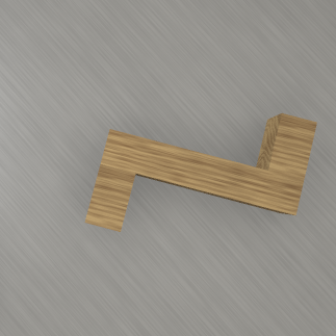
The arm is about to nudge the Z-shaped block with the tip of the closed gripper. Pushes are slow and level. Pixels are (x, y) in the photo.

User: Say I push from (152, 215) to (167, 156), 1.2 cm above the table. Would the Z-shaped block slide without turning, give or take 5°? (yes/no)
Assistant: no

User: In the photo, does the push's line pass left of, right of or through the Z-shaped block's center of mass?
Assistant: Left of it

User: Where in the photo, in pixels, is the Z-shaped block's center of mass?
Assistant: (198, 172)

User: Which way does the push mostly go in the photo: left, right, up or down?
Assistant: up
